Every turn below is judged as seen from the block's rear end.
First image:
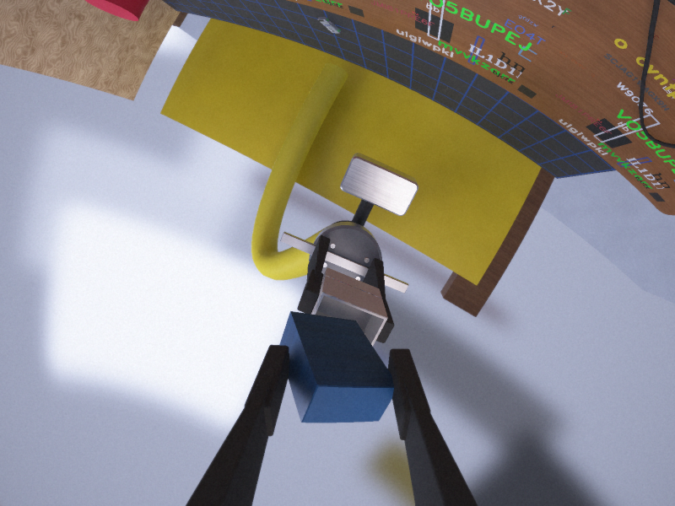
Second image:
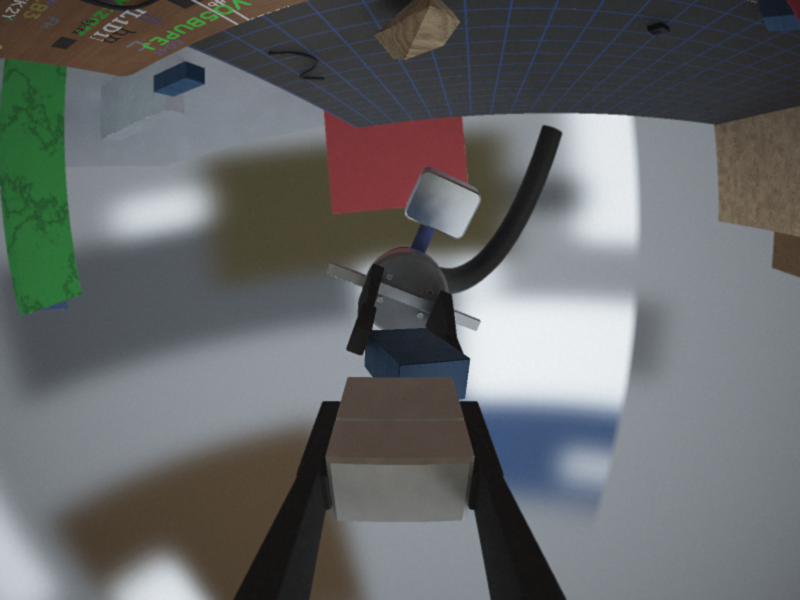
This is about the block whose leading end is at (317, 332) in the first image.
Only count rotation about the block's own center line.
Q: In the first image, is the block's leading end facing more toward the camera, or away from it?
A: Away
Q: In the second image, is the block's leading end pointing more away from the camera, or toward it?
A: Toward
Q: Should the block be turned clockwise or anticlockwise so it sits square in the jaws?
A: Anticlockwise
